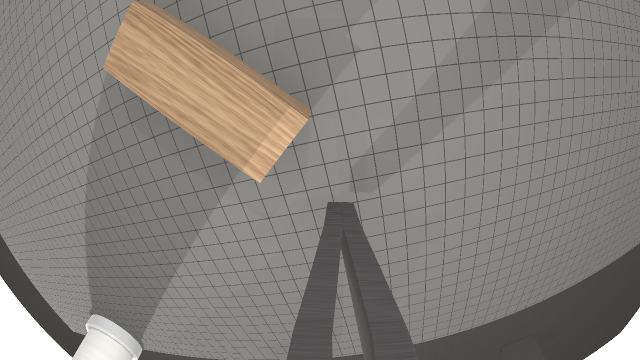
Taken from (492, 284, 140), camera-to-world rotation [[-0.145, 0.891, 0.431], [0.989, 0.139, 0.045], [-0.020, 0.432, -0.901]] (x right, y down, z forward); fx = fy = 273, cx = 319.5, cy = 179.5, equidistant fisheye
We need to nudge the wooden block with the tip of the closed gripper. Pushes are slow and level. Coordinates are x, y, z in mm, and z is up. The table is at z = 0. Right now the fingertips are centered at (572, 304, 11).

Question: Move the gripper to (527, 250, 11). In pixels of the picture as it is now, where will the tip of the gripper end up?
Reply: (247, 120)

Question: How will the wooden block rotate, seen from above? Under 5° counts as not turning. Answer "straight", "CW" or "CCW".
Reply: straight

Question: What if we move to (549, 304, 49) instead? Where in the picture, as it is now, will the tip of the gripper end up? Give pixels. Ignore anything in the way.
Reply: (354, 216)
